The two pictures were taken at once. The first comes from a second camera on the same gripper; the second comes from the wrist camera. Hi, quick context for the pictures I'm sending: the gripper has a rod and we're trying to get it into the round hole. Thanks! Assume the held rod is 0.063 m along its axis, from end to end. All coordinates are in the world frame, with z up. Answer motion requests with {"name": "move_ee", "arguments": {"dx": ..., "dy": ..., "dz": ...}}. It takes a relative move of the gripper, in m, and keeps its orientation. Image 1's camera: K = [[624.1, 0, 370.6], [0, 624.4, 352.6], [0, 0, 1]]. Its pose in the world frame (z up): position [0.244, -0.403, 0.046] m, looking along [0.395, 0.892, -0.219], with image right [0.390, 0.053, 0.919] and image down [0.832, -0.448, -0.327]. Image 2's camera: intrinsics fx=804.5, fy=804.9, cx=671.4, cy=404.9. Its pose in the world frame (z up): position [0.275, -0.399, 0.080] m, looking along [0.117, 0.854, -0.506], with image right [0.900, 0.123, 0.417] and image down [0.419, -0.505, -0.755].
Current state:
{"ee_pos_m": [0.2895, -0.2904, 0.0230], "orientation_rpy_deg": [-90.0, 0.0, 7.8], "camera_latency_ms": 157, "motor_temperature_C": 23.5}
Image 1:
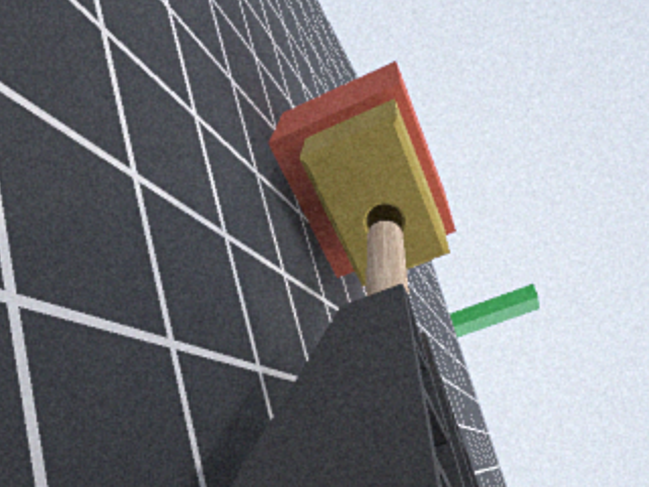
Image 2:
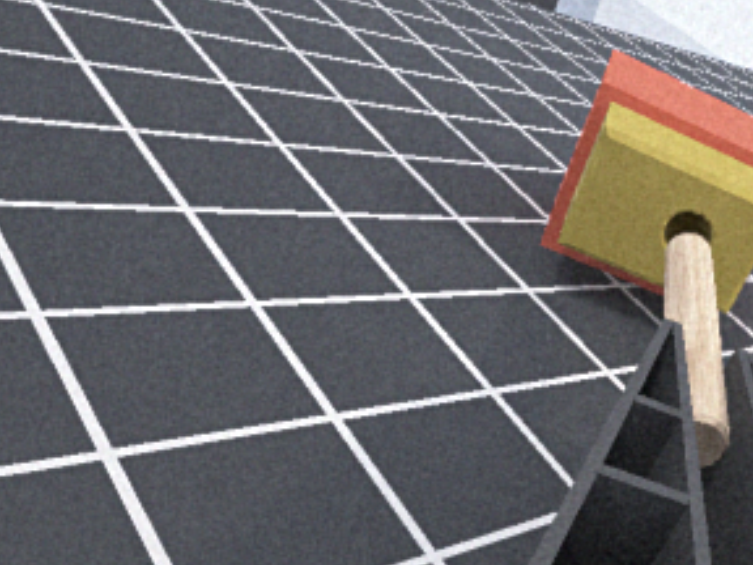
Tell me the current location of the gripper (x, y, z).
[0.2895, -0.2904, 0.0230]

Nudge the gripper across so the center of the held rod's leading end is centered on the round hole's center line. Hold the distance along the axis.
{"name": "move_ee", "arguments": {"dx": 0.0001, "dy": 0.0000, "dz": 0.0000}}
